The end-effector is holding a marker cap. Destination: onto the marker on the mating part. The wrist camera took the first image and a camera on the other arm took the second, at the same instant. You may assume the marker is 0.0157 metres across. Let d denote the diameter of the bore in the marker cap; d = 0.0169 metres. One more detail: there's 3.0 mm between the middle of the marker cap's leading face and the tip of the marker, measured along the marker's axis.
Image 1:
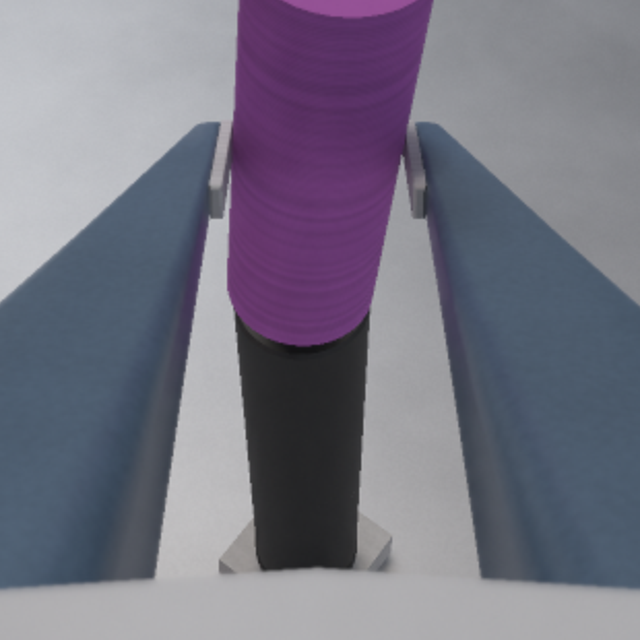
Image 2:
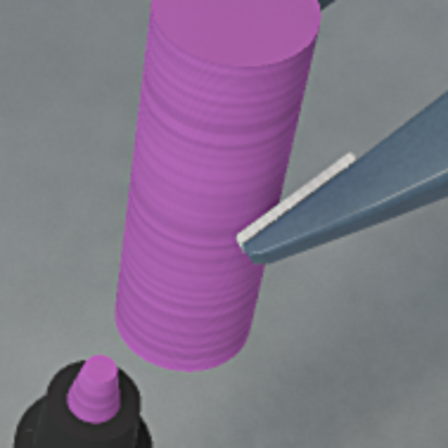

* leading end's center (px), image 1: [300, 283]
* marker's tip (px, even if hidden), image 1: [300, 215]
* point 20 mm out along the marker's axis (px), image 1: [298, 122]
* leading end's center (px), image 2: [182, 318]
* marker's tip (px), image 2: [100, 368]
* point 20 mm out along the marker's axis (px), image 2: [118, 286]
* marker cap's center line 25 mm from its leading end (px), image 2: [203, 200]
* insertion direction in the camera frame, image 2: [-0.10, 0.53, 0.84]
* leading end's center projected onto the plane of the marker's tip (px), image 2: [179, 330]
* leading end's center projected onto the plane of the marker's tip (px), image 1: [300, 296]
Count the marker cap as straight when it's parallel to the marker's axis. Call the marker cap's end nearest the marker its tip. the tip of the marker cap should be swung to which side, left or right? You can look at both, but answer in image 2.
left
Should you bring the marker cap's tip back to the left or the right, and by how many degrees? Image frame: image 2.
The left, 4°
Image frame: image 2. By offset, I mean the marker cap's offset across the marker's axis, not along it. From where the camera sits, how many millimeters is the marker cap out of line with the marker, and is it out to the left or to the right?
10 mm, to the right
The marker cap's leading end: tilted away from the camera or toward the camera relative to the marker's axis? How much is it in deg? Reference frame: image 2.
3° toward
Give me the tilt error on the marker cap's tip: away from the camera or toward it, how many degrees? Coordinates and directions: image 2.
Toward the camera, 3°
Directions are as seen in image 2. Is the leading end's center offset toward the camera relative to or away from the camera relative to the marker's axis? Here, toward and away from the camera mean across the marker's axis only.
away
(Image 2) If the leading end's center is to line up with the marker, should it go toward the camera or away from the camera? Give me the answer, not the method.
toward
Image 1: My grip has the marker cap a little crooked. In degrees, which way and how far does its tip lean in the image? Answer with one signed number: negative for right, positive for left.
5°
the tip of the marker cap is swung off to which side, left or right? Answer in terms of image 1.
left
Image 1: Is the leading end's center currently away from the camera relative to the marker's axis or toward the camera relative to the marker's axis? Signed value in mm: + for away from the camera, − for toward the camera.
-14
